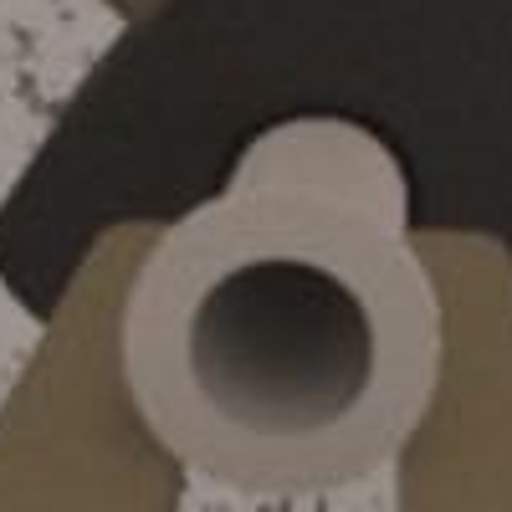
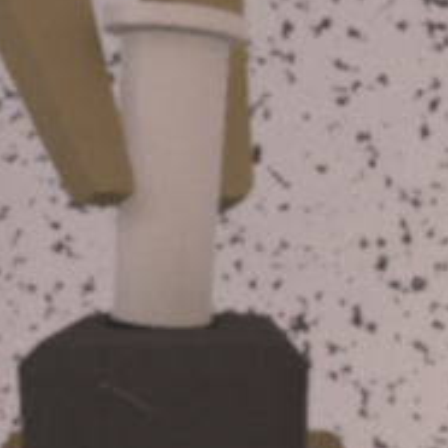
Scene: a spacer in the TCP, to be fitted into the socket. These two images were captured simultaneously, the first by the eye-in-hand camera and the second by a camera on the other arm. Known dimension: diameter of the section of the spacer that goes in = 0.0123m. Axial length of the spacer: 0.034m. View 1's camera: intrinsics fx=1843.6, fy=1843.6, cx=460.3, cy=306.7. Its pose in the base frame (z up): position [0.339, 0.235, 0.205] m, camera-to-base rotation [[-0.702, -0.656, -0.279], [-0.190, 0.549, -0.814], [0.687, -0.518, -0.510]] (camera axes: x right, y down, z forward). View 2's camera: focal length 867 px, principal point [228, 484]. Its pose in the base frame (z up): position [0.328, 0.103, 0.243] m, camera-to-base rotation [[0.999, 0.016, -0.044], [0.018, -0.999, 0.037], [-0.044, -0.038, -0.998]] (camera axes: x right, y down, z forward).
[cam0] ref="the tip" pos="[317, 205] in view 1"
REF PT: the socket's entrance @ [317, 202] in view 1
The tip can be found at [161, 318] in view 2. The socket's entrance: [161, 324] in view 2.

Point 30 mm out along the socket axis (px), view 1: [293, 372]
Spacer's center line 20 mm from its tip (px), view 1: [298, 280]
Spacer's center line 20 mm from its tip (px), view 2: [169, 147]
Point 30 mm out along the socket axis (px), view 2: [157, 63]
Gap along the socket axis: 0.7 mm
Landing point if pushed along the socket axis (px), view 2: [161, 324]
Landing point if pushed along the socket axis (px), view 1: [318, 202]

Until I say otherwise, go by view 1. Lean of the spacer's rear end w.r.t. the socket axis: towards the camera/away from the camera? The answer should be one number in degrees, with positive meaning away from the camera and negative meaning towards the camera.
-5

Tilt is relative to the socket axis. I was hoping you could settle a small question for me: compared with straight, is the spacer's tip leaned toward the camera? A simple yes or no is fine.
No

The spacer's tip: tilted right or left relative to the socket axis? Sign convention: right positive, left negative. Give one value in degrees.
1

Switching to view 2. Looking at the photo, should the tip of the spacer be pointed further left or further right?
It should be pointed further right.

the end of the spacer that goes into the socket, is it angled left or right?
left
